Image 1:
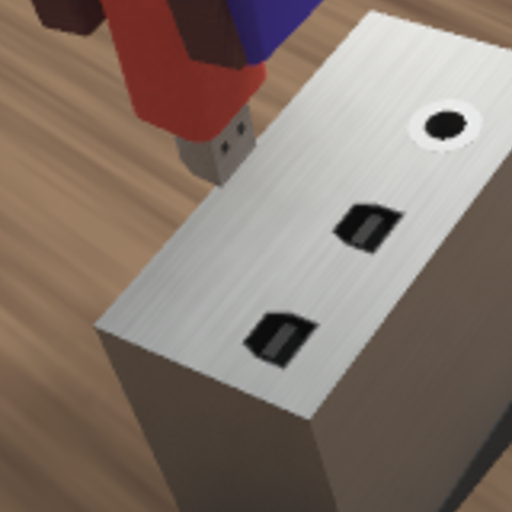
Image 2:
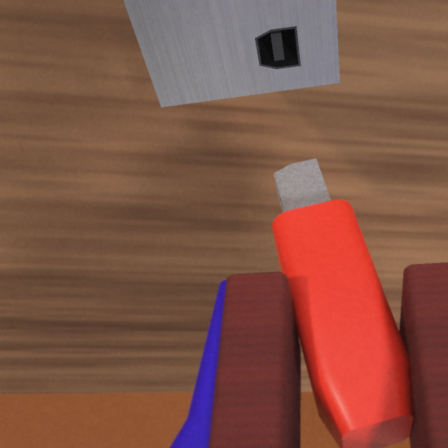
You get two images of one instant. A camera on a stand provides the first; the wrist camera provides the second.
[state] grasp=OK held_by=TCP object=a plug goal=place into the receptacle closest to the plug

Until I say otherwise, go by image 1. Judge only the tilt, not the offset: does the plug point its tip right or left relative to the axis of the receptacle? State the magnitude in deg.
left, 3 degrees
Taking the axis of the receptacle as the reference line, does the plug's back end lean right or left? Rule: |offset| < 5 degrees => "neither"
neither
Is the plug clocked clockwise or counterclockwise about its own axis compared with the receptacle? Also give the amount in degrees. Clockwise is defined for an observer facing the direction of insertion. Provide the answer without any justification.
0 degrees
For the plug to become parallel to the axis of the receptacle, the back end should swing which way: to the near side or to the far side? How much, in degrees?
far side, 6 degrees
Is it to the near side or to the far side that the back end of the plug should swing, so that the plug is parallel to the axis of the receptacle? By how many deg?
far side, 6 degrees
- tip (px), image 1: [216, 157]
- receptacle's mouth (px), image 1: [278, 336]
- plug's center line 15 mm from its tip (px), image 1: [197, 76]
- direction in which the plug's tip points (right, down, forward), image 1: [0.07, 0.57, 0.82]
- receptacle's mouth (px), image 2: [278, 49]
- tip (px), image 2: [296, 178]
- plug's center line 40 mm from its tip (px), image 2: [366, 400]
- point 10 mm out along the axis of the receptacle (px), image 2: [282, 78]
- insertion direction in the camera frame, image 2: [-0.12, -0.77, 0.63]
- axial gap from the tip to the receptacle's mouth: 38 mm
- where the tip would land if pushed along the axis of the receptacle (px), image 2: [278, 51]
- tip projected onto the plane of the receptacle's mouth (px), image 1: [275, 339]
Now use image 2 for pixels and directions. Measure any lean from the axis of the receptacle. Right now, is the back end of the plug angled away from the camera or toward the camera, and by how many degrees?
Away from the camera, 2 degrees
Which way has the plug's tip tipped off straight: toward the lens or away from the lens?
Toward the lens, by 2°.
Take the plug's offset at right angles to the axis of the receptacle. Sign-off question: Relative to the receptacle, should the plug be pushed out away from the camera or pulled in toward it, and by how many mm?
In toward the camera, 1 mm
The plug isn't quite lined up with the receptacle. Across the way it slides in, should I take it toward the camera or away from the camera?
toward
